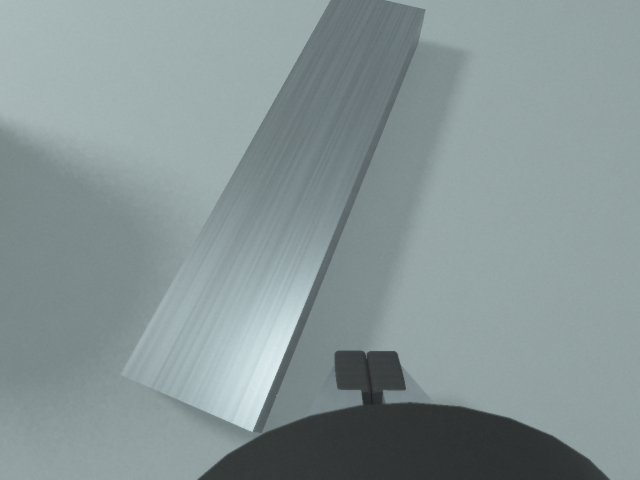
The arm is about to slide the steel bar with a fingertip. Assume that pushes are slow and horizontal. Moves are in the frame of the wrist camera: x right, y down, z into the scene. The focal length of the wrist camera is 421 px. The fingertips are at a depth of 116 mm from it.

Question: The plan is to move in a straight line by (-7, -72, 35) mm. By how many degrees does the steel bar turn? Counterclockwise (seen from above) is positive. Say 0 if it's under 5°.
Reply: 0

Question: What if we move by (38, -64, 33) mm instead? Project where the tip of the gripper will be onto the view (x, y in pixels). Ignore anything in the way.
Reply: (462, 163)

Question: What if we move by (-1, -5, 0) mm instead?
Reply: (360, 354)

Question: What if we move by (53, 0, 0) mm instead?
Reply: (555, 373)

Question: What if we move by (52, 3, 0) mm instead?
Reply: (553, 385)
